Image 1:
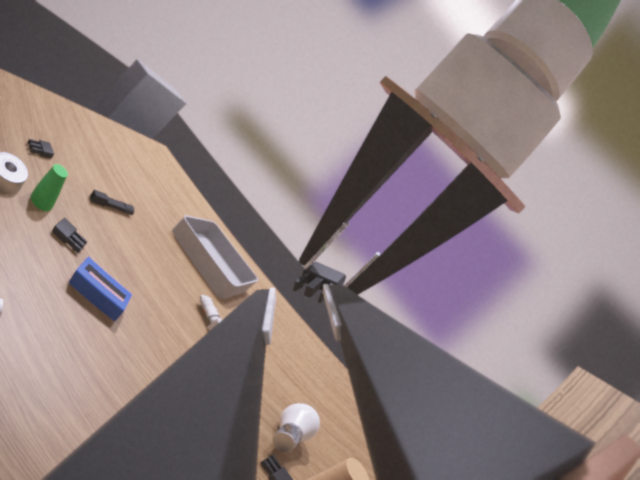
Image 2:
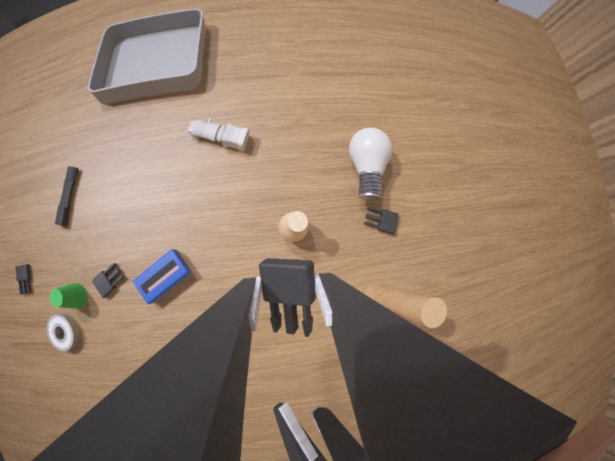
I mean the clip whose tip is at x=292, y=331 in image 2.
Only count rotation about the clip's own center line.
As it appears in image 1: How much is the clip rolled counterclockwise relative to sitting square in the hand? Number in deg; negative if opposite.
23.6

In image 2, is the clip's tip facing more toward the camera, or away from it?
away

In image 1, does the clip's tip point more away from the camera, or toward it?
toward

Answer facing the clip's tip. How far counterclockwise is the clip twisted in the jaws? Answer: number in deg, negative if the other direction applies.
23.6

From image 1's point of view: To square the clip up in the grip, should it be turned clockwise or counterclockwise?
clockwise
